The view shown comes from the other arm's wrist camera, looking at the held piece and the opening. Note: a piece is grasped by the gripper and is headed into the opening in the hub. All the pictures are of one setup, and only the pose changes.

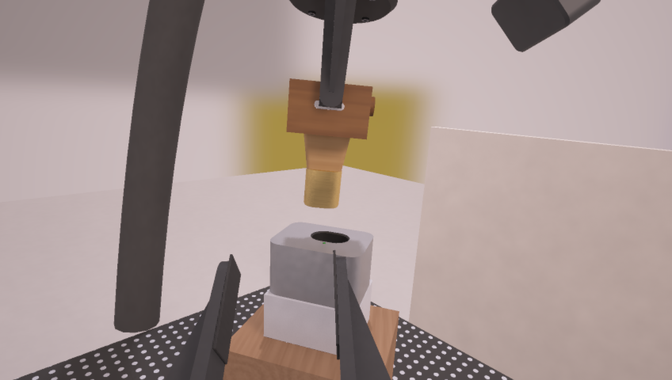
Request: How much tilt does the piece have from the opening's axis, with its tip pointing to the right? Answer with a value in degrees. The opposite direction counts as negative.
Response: -2

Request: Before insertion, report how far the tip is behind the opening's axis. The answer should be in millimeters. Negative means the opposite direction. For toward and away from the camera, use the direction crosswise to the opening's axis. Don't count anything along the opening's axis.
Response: -0.6

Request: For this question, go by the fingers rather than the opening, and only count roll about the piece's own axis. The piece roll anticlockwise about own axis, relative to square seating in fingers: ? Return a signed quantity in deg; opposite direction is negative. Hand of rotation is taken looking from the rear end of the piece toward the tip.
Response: -1

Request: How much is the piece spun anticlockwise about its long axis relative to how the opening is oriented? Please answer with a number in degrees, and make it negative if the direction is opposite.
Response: 17

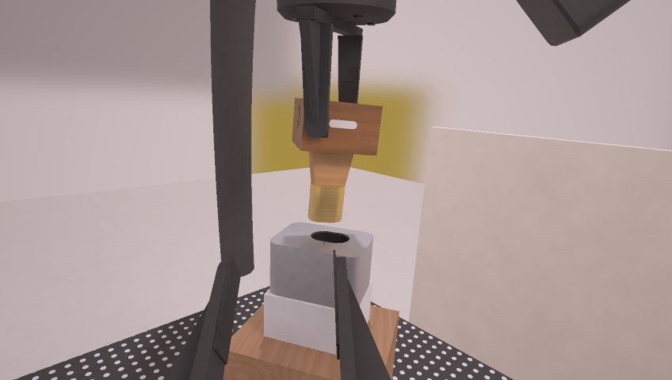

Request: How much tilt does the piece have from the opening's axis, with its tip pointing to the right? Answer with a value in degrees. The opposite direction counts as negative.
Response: -2

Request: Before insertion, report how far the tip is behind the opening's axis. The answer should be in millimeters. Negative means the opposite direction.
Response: 1.7

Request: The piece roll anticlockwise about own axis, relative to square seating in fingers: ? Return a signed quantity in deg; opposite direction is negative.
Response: 30

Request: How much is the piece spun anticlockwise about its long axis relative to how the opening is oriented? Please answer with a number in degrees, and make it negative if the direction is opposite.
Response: 30

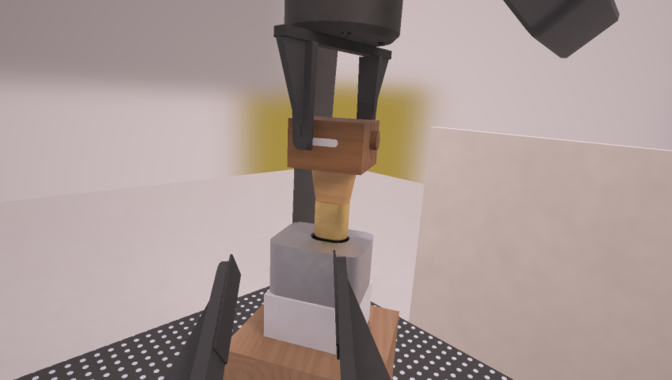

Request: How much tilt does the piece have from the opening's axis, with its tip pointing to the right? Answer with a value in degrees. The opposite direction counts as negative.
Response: 0

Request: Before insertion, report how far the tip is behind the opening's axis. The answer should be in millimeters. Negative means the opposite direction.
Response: -0.4

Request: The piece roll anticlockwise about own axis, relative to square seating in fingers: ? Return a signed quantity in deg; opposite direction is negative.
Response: 24

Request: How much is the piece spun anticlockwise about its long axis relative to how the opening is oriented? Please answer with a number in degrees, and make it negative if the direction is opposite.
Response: 0

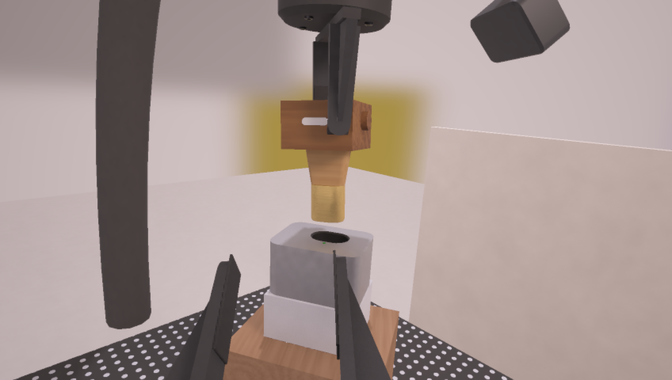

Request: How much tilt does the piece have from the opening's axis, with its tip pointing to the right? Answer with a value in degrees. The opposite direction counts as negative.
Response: 2

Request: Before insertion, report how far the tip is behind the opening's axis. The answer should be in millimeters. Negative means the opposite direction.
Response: 3.0

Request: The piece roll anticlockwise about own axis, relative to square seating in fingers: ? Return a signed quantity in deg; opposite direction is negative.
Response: -30

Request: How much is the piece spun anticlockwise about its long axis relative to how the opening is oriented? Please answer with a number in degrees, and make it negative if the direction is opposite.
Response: -2

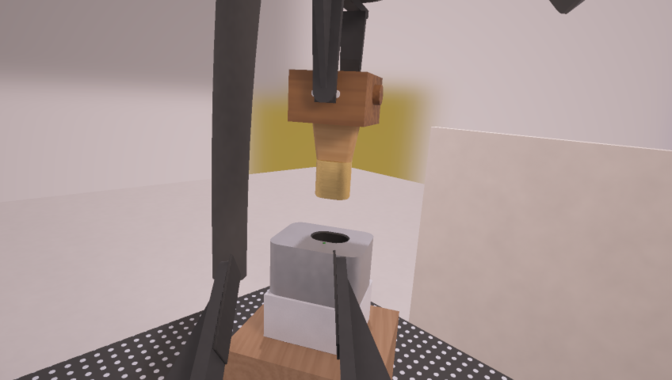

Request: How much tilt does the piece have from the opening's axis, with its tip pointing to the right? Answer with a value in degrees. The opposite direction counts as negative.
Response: 0

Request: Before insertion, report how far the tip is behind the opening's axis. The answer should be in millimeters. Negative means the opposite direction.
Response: 0.0

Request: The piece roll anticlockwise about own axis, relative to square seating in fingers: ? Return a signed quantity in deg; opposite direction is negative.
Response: 0

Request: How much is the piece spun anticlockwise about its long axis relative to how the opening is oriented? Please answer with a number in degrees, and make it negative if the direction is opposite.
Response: 0

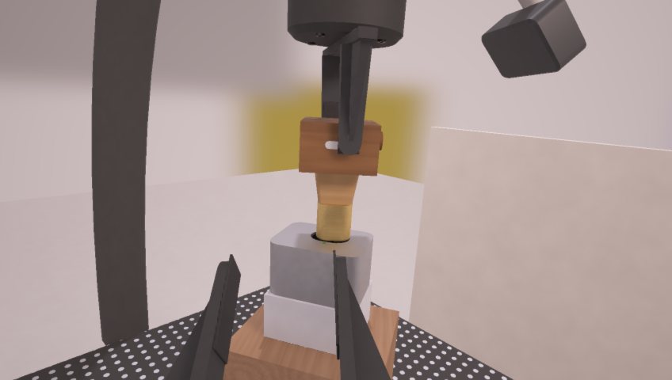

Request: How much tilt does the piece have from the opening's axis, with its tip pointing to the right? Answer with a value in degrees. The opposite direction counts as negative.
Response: 0

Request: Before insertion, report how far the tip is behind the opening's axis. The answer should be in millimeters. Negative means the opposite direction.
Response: -0.5

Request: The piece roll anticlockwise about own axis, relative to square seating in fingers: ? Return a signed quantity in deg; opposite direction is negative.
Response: -11

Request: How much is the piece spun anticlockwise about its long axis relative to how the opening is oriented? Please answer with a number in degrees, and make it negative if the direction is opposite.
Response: 18
